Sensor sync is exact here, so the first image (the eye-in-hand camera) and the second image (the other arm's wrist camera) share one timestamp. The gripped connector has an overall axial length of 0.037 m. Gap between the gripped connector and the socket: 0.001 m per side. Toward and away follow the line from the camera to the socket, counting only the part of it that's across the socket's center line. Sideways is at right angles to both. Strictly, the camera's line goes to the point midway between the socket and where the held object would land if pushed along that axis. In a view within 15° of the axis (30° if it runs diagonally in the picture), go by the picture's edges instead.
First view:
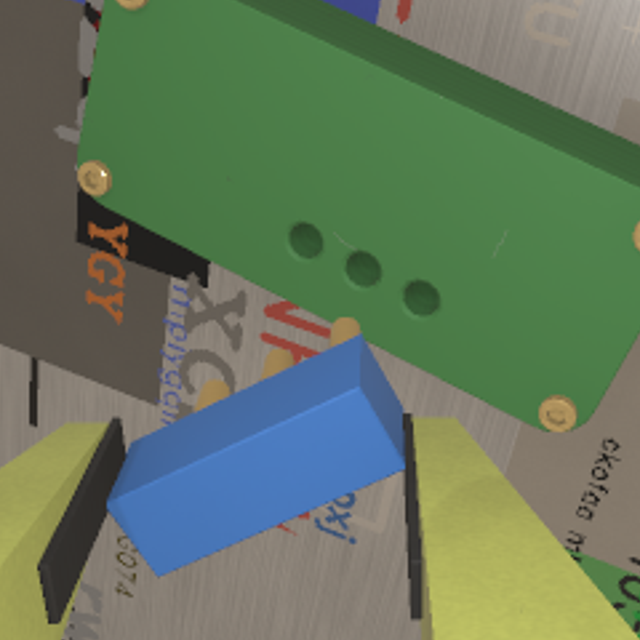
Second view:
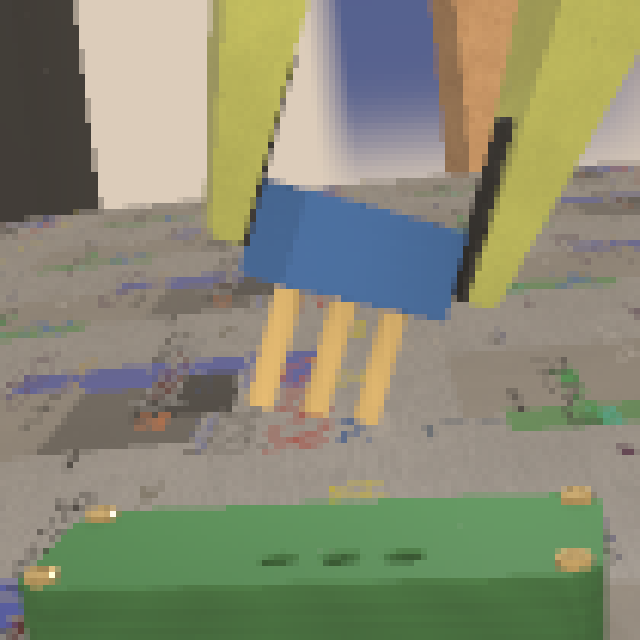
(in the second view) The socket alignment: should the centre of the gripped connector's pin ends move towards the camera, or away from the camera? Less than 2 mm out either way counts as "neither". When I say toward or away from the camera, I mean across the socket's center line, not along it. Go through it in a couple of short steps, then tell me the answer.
The second view: leading end at (314, 413), socket at (339, 557)
The first view: leading end at (279, 361), socket at (361, 271)
Let g be the gap along the axis, d the offset away from the second view's camera, and s the offset to the right in the second view
s ≈ -2.0 mm
In the second view it looks 25.2 mm out along the axis: 0.95 g + 0.32 d = 25.2
In the first view it looks 19.5 mm out along the axis: 0.5 g - 0.71 d - 0.49 s = 19.5
Solving: g = 28.5 mm, d = -6.0 mm
Answer: away

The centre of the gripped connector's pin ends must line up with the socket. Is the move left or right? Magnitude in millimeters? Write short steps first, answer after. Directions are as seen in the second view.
Leading end at (314, 413), socket at (339, 557)
Gap along the axis ≈ 28.6 mm
Pushed straight in, it lands at (329, 569)
Its miss has a component of 11.0 px left
Scale that way ≈ 5.5 px/mm
Offset = 11.0 / 5.5 = 2.0 mm
Answer: right, 2.0 mm

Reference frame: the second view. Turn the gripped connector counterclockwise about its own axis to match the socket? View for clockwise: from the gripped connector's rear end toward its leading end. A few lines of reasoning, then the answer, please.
Across its leading end, its midline runs from (249, 403) to (374, 422)
Matched to the socket, that would run from (237, 391) to (392, 436)
So it's rolled about 47° counterclockwise
Answer: no

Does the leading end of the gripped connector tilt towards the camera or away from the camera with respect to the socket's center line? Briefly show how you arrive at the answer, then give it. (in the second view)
If it were straight, the gripped connector would be seen about 77° from end-on
It's seen about 82° from end-on
Its rear end leans 82 - 77 = 5° away from the camera, so its leading end points towards the camera
Answer: towards

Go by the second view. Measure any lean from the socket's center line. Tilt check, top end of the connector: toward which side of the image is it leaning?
Right

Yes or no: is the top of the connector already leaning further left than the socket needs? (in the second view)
no

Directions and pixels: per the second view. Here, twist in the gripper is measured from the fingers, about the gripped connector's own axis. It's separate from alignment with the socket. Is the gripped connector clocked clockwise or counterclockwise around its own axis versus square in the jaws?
counterclockwise
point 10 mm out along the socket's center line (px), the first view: (340, 291)
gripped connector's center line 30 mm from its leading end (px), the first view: (259, 458)
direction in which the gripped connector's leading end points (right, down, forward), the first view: [0.00, -0.42, 0.91]
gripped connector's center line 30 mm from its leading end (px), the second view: (358, 245)
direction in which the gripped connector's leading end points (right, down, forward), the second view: [-0.24, 0.94, 0.26]
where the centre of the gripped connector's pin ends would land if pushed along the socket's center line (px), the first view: (347, 296)

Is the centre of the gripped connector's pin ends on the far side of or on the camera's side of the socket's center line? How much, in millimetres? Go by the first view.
far side, 5.9 mm

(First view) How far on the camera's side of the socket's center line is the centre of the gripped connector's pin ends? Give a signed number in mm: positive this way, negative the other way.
-5.9

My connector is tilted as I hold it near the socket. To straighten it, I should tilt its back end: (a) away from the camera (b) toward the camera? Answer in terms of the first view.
a
